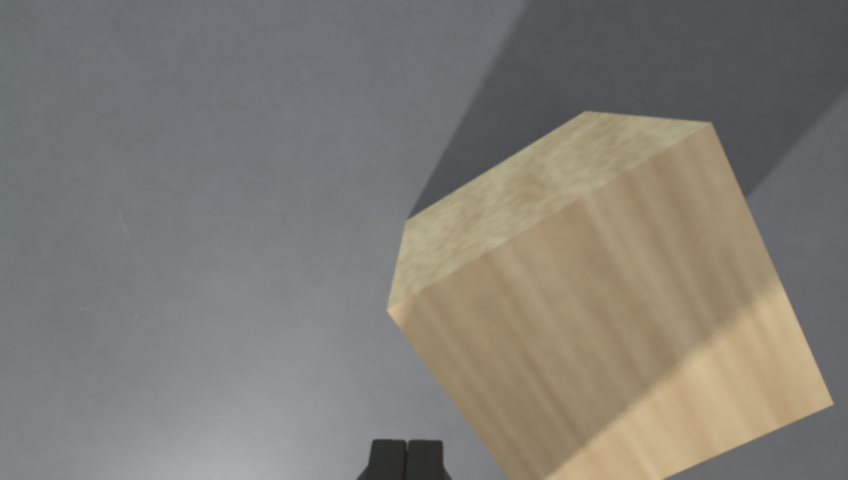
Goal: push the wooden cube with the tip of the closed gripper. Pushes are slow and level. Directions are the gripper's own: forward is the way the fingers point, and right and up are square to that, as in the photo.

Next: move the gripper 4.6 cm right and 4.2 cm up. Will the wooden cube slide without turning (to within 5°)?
No

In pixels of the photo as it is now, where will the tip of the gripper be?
[601, 308]

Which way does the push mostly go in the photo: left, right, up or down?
right

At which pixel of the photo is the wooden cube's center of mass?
[568, 290]
